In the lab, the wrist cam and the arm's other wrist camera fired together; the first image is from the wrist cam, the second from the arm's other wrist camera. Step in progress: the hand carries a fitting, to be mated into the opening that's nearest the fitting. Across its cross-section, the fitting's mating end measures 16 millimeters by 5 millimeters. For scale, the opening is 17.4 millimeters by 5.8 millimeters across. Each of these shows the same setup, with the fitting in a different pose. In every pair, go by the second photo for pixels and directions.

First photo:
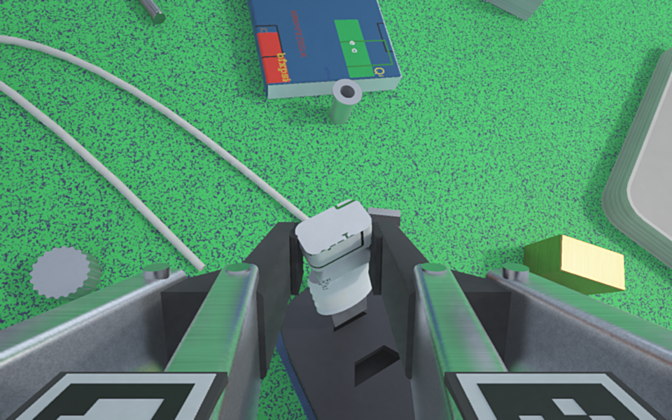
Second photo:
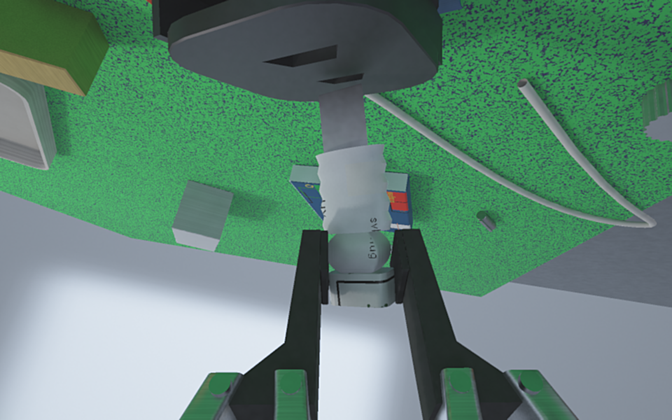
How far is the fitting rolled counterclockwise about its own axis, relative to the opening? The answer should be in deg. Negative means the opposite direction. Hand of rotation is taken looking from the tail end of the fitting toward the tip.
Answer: -1
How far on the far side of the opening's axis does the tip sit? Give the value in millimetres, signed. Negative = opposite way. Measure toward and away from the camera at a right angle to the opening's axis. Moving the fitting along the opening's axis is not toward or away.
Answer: 0.2
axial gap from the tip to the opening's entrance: 3.7 mm

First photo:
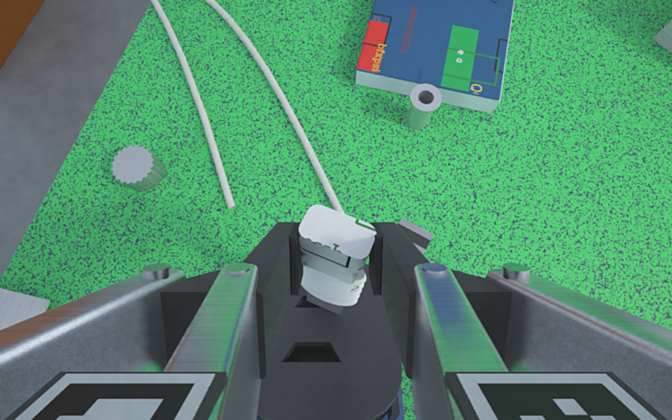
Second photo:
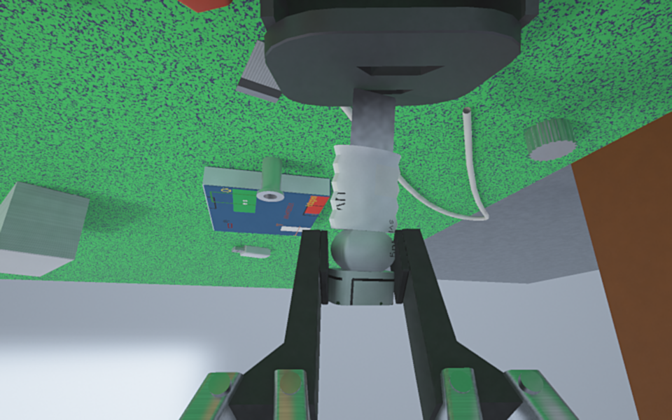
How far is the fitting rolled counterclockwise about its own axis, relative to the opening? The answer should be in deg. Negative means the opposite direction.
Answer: -22
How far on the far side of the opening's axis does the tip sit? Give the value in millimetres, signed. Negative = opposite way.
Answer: -2.0
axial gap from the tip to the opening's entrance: 1.3 mm
